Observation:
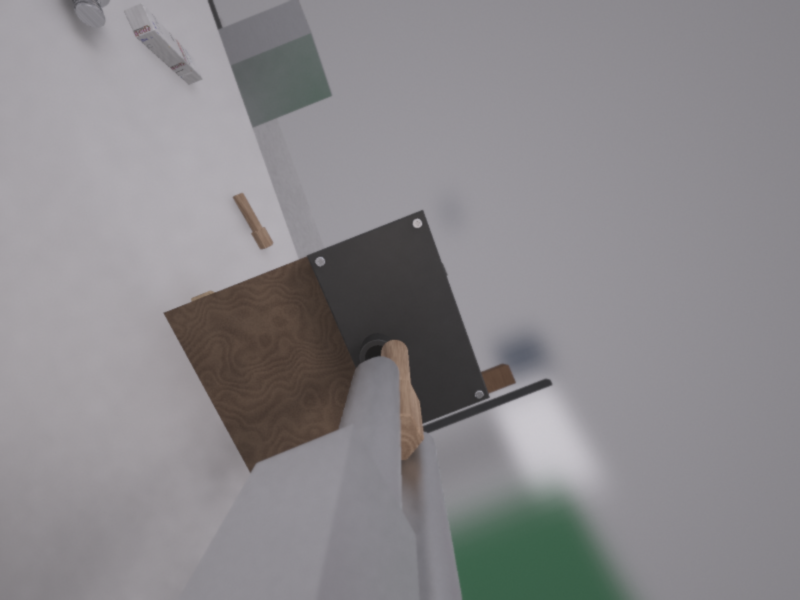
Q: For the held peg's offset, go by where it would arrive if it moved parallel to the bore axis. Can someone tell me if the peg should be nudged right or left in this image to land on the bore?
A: It should be nudged left.
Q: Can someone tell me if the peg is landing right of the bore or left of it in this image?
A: It's landing right of it.
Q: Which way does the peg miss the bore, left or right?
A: right
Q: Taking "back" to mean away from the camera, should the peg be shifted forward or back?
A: back
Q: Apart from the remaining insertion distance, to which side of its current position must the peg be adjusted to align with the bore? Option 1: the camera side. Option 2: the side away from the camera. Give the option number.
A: 2
